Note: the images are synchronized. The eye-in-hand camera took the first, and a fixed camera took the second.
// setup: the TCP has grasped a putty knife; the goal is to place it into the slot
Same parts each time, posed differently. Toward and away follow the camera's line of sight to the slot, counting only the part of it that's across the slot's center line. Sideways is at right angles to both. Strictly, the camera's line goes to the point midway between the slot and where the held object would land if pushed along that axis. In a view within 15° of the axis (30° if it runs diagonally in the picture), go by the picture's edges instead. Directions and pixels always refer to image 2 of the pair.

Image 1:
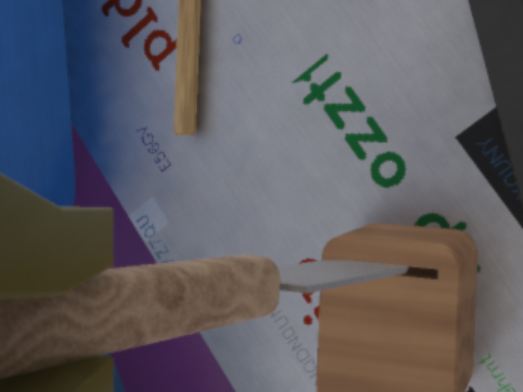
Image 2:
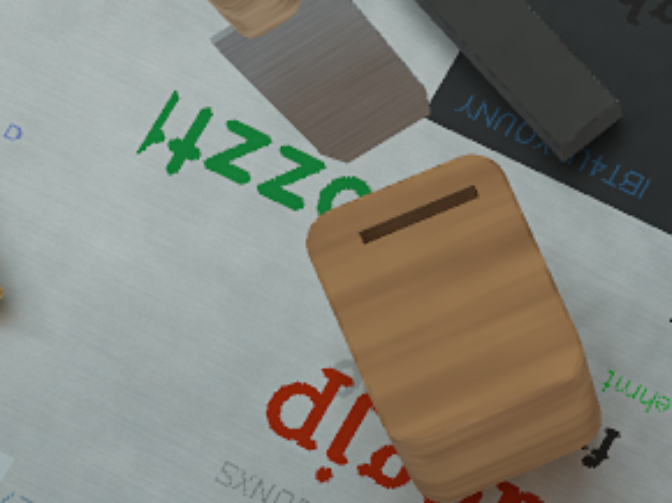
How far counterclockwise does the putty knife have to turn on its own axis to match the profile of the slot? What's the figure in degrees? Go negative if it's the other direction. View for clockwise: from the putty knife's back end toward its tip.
-2.4
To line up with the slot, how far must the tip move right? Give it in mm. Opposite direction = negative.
0.0
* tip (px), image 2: (388, 137)
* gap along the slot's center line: 24.4 mm

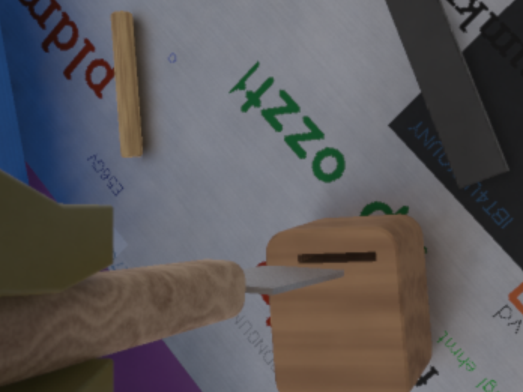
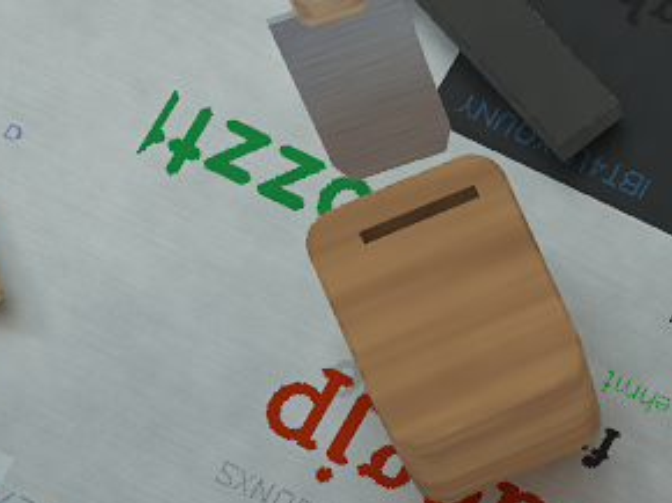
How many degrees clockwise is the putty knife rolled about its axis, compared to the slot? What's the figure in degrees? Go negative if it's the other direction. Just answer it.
4.8
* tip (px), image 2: (399, 165)
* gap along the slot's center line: 22.2 mm

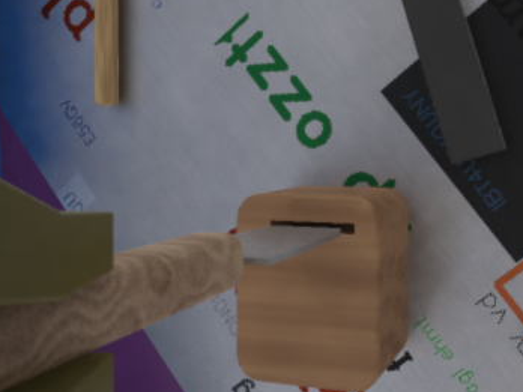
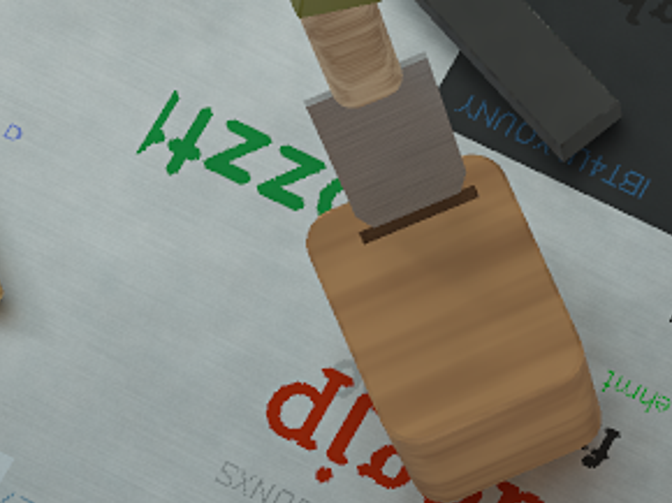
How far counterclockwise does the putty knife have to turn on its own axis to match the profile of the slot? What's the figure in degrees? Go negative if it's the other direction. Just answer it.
0.0
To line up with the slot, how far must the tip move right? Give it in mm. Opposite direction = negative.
0.0
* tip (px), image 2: (416, 208)
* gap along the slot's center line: 2.8 mm

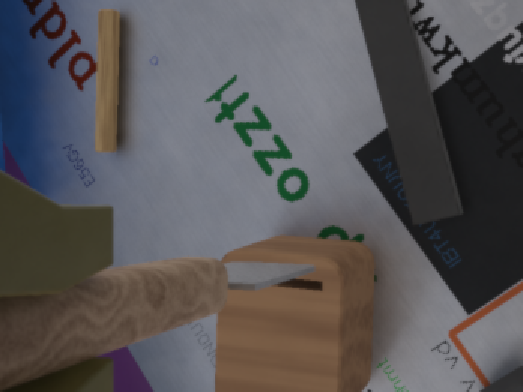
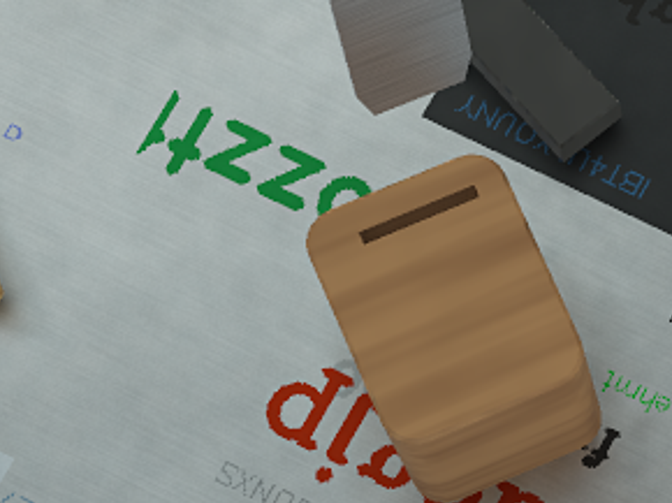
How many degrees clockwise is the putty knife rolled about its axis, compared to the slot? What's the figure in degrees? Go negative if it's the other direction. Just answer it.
-1.9
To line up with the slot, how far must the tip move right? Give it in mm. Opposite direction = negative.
-8.7
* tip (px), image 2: (418, 96)
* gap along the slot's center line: 25.2 mm
